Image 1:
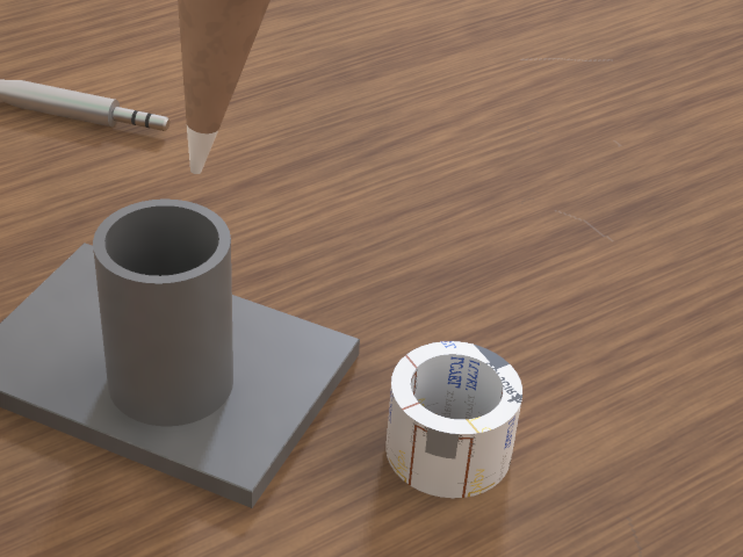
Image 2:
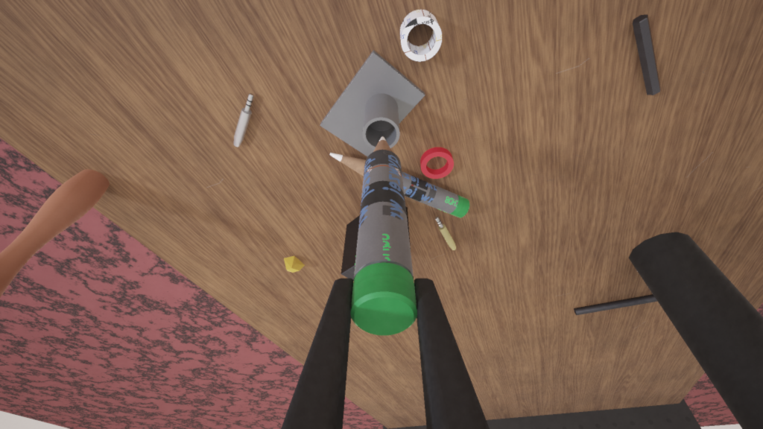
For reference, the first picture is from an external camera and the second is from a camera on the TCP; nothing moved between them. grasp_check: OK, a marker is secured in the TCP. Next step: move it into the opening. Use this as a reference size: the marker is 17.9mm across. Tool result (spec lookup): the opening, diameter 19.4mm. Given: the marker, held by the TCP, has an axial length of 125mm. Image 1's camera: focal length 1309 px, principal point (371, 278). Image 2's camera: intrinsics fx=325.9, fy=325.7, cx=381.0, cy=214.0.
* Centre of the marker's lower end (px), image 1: (195, 171)
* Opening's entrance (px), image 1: (162, 239)
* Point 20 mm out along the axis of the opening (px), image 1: (156, 142)
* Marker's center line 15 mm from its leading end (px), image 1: (207, 93)
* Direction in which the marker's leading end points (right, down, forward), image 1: [-0.21, 0.77, 0.60]
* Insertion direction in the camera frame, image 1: [-0.05, 0.77, 0.64]
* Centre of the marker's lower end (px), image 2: (382, 138)
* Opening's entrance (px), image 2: (381, 134)
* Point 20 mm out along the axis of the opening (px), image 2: (380, 152)
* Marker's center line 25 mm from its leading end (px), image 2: (382, 156)
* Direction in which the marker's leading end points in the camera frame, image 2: [0.00, -0.57, 0.82]
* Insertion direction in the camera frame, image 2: [0.01, -0.69, 0.72]
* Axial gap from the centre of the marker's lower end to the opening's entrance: 14 mm
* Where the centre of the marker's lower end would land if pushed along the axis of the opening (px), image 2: (382, 125)
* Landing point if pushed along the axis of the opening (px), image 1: (198, 239)
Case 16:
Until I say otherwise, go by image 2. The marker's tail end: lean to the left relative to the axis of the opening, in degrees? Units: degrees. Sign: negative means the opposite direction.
0
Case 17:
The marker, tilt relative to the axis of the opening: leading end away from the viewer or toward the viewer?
Away
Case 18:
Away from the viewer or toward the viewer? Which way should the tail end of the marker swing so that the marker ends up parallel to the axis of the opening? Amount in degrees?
9 degrees away
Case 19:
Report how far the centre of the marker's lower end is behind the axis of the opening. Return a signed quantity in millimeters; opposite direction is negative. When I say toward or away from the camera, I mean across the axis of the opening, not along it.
-6
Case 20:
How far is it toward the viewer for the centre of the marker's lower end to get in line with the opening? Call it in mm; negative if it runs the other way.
-6
